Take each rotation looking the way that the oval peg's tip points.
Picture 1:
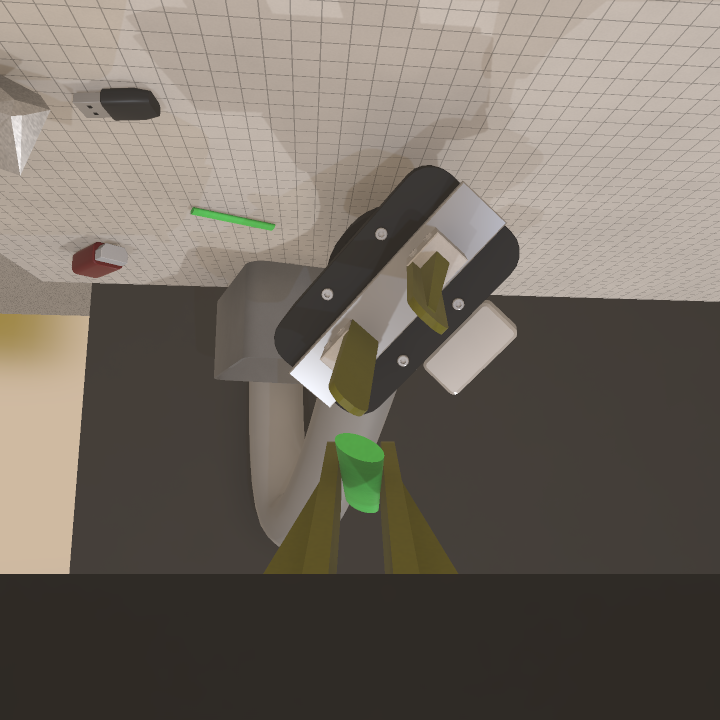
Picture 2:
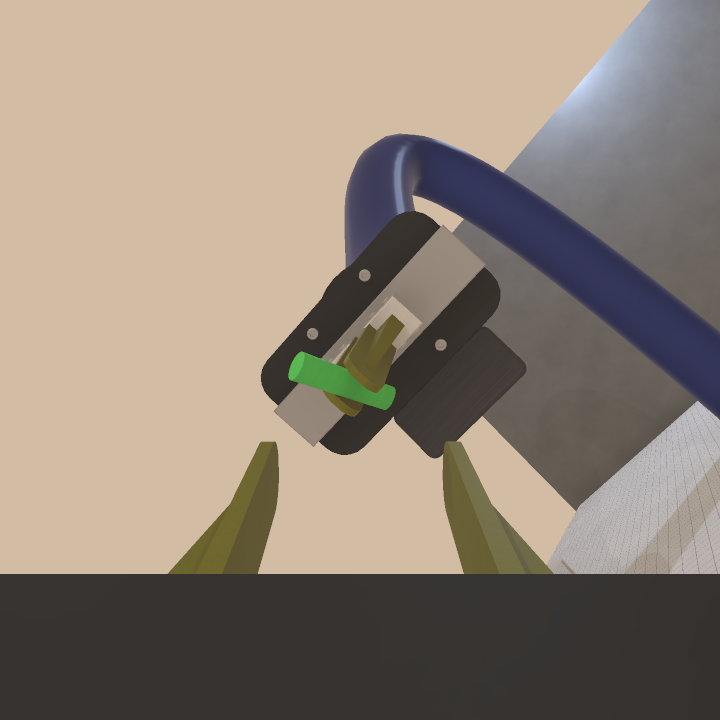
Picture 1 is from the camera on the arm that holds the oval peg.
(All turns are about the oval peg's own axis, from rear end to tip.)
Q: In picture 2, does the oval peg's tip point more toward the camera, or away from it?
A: Toward

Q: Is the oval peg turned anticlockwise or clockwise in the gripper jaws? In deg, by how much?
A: Clockwise, 22.8°

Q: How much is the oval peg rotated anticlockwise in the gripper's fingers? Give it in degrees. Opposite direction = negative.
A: -22.8
